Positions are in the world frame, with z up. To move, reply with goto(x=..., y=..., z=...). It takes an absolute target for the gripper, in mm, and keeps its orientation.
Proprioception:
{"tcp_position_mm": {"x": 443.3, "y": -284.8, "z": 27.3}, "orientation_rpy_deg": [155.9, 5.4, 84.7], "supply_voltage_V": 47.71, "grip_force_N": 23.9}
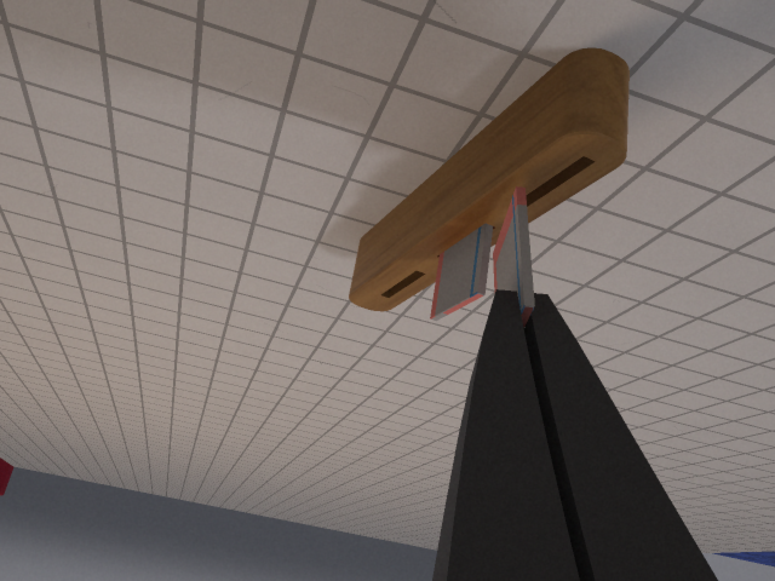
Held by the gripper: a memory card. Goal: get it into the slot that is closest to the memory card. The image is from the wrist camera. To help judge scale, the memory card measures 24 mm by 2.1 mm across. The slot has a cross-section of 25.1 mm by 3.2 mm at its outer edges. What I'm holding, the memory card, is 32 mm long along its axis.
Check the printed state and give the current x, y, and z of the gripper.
{"x": 443.3, "y": -284.8, "z": 27.3}
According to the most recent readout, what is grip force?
23.9 N
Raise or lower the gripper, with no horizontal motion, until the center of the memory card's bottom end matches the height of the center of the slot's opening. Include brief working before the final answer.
Now at {"x": 443.3, "y": -284.8, "z": 27.3}
Move by {"x": 0.0, "y": 0.0, "z": -5.6}
x: 443.3 + 0.0 = 443.3
y: -284.8 + 0.0 = -284.8
z: 27.3 - 5.6 = 21.7
Final answer: goto(x=443.3, y=-284.8, z=21.7)
